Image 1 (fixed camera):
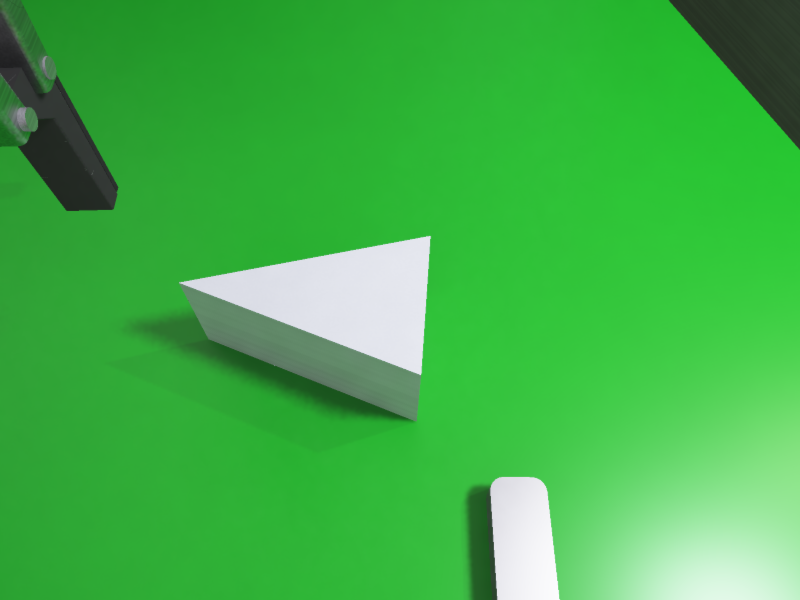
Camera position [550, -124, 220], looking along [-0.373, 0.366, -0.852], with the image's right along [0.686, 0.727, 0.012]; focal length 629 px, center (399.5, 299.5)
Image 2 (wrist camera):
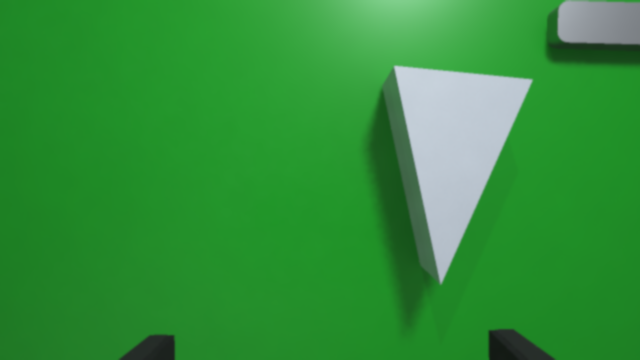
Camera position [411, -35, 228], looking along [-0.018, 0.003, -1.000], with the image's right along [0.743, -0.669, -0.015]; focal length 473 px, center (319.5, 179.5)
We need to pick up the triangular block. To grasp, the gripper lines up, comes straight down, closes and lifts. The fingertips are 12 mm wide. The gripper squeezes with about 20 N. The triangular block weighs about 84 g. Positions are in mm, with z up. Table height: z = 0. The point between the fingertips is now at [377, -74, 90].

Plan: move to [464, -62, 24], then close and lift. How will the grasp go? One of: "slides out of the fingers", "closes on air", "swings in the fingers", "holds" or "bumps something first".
holds
